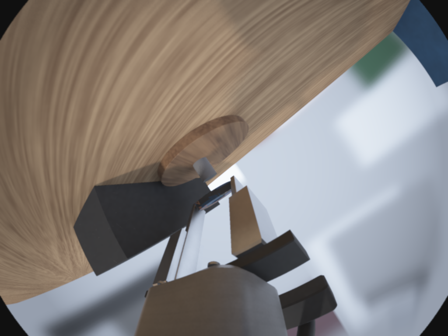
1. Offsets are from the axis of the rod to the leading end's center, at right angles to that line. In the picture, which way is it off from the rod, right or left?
left
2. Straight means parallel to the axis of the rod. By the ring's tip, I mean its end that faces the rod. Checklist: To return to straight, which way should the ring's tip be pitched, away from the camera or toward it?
The tip should be pitched 3° toward the camera.
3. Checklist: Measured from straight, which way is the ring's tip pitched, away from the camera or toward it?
The tip is pitched 3° away from the camera.
